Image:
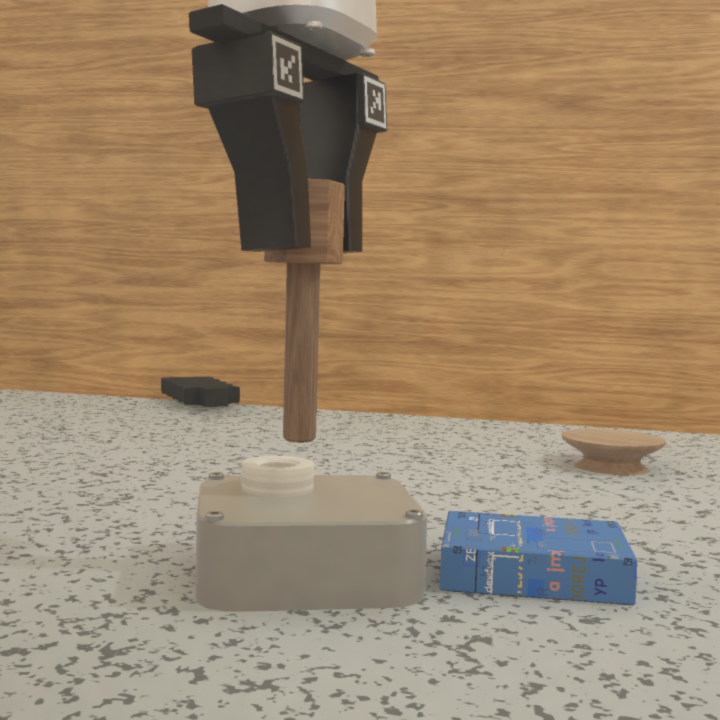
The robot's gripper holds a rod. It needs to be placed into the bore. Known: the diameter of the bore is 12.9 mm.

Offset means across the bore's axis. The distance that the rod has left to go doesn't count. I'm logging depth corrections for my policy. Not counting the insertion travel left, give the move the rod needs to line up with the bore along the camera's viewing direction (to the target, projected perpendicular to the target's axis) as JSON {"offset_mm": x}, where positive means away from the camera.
{"offset_mm": 8.1}
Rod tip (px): x=299, y=440
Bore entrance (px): x=278, y=462
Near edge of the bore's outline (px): x=277, y=466
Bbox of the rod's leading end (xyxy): [286, 438, 312, 442]
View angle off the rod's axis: 79.9°
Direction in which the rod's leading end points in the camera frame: [-0.03, 1.00, 0.09]
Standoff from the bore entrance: 9.2 mm
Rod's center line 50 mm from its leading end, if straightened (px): x=302, y=288
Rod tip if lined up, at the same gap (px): x=278, y=435
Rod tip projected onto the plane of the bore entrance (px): x=298, y=467
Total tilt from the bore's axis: 0.0°
